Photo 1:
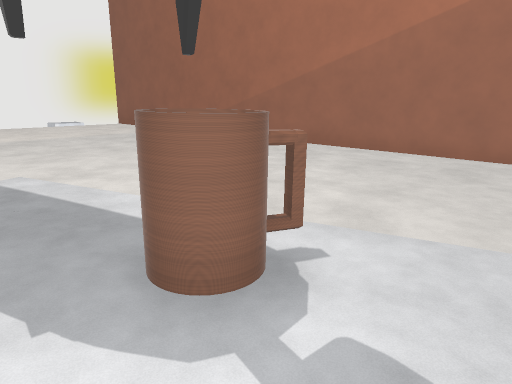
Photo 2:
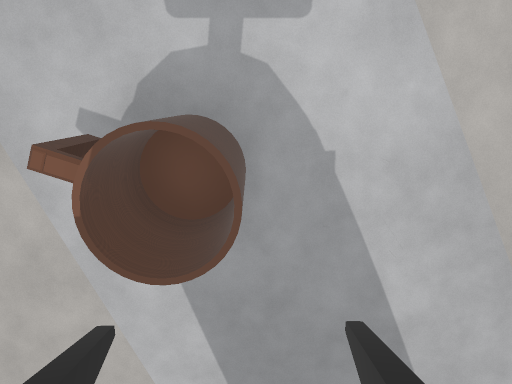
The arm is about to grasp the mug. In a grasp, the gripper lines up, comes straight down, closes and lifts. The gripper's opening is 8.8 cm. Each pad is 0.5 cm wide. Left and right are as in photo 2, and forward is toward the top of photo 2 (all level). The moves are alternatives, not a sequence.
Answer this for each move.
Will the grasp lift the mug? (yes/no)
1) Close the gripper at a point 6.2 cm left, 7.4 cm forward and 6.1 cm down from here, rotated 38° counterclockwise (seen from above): yes
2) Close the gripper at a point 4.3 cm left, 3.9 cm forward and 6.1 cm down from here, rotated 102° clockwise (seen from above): yes
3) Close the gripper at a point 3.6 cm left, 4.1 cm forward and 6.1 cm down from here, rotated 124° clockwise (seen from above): yes
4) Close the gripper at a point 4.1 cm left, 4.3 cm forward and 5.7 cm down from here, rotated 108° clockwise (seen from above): yes
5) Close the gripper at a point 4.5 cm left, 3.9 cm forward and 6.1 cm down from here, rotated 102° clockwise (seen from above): yes
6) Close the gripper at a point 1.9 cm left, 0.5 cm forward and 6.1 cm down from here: no
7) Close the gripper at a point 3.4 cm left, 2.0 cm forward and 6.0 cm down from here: yes
